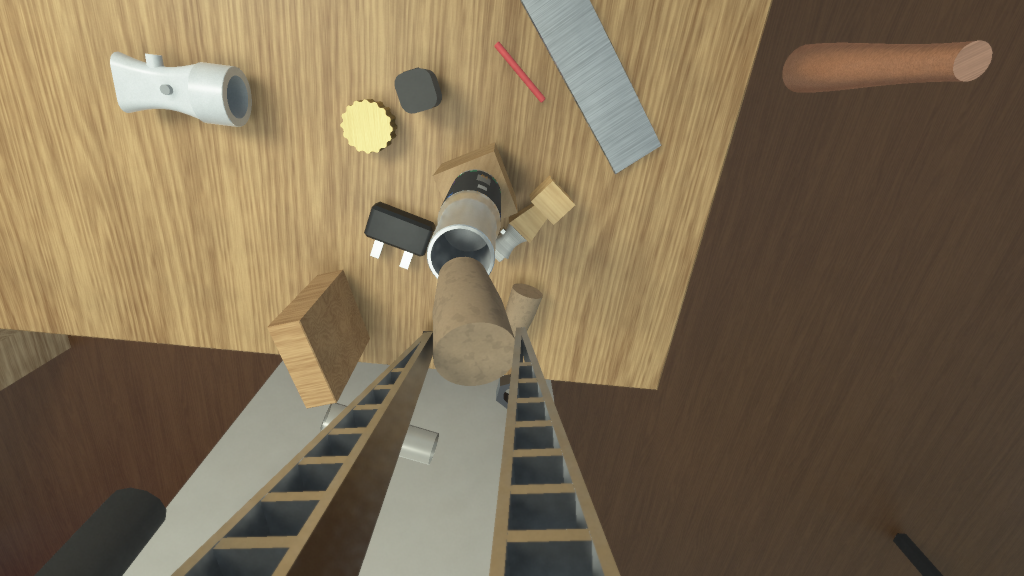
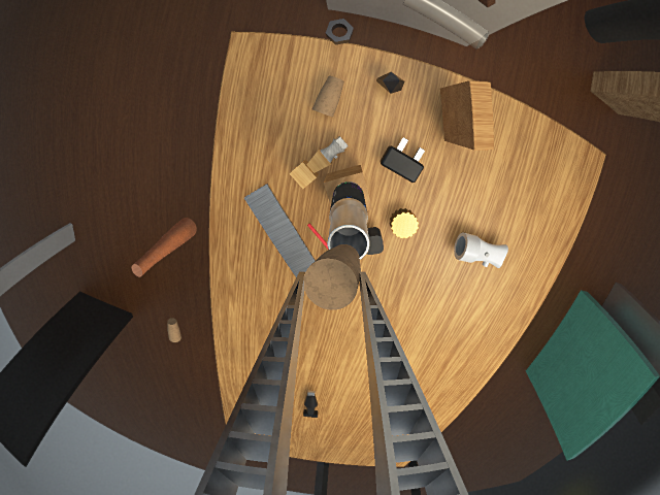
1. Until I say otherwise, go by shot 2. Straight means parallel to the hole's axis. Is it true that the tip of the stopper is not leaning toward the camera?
Yes
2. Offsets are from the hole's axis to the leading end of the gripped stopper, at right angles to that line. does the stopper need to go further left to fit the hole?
no
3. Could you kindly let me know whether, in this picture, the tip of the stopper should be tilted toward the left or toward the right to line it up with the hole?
The tip should be tilted toward the left.
